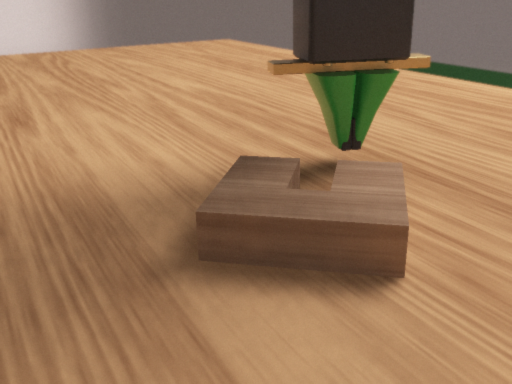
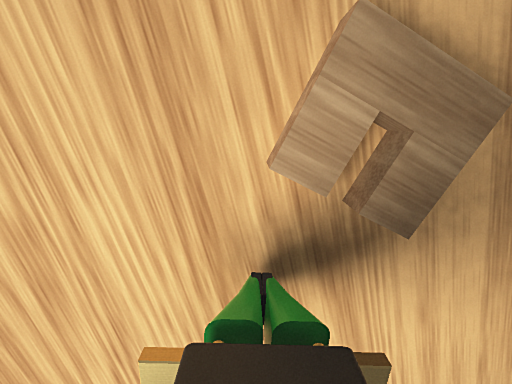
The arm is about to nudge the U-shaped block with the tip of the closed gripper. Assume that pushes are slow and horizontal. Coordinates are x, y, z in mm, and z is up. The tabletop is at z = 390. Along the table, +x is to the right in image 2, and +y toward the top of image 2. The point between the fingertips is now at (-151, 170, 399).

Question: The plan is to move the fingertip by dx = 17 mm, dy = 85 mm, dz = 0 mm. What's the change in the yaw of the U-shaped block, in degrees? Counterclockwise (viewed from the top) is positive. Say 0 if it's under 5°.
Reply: -29

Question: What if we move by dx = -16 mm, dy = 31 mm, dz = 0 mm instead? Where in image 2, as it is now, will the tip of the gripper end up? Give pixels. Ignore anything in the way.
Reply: (230, 236)

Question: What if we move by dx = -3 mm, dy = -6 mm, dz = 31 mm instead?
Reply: (256, 345)
